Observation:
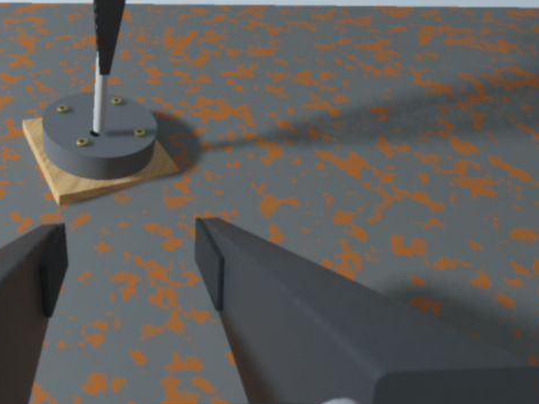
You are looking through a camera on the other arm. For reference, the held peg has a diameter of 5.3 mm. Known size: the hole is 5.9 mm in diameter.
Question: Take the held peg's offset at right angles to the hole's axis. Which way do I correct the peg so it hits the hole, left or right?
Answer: left
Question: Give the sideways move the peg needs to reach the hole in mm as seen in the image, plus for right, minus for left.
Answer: -1.5 mm
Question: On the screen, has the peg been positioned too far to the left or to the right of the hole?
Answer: It has been positioned too far to the right.
